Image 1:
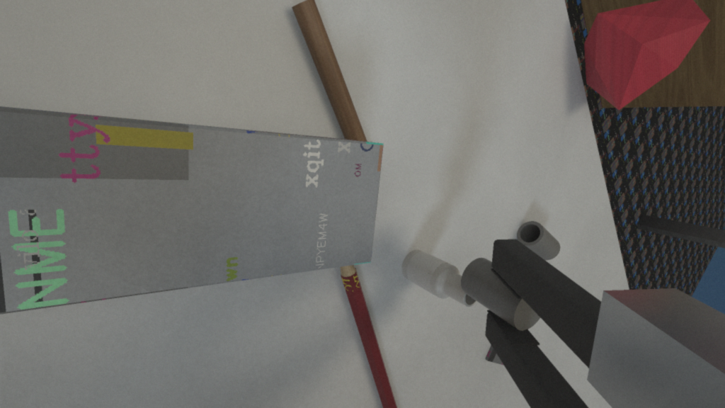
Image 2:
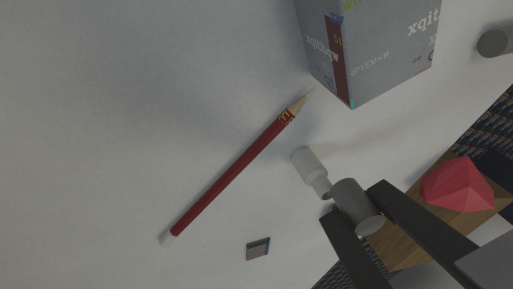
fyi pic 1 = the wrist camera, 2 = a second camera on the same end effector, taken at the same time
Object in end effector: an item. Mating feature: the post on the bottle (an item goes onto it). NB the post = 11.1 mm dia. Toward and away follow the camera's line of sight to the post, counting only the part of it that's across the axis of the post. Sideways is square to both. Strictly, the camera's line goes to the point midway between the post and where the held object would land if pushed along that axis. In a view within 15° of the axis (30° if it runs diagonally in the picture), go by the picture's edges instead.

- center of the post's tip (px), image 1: [472, 295]
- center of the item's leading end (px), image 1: [475, 276]
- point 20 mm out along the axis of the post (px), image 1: [514, 316]
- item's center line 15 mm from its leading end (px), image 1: [504, 293]
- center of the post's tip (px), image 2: [328, 195]
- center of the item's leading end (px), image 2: [343, 187]
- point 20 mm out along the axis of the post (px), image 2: [348, 223]
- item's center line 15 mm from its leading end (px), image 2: [357, 207]
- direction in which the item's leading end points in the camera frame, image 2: [-0.23, -0.59, 0.77]
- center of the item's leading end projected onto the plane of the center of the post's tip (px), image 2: [342, 186]
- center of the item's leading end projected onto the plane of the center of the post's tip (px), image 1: [473, 275]

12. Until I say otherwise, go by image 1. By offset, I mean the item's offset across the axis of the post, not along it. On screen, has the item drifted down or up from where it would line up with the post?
Up

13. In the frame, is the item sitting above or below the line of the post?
Above

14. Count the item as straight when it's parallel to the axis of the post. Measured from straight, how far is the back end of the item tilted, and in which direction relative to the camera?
3°, toward the camera

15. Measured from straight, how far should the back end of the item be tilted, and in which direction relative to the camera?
3°, away from the camera

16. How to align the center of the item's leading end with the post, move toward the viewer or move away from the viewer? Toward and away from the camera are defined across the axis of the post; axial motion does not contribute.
away

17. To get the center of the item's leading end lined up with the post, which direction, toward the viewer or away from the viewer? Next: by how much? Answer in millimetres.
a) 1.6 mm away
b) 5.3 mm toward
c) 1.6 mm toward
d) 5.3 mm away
d

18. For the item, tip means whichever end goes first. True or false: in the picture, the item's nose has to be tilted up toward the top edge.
False

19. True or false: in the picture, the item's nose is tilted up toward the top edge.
True
